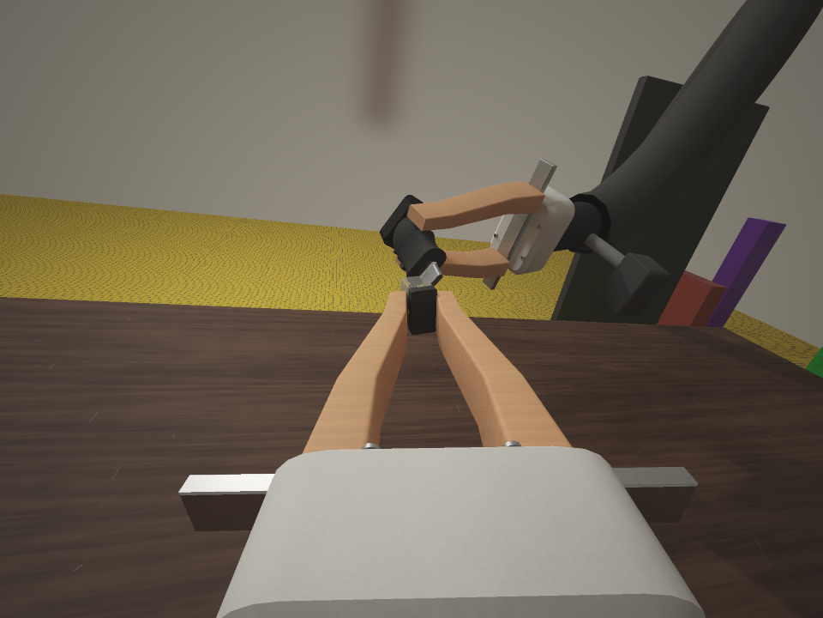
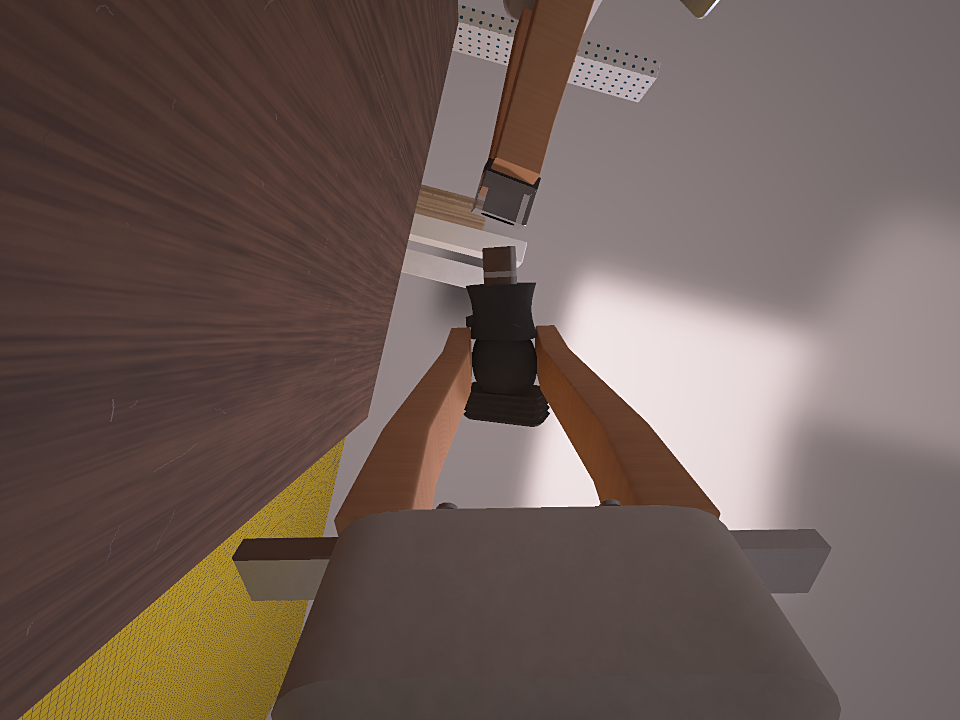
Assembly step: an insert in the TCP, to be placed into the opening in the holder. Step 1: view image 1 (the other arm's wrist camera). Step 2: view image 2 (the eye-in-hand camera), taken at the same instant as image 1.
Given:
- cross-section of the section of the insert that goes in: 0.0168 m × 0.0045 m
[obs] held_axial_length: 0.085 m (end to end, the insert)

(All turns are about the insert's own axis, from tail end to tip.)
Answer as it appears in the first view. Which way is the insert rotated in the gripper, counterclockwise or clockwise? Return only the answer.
Clockwise
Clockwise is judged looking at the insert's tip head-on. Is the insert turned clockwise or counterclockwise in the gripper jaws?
Clockwise
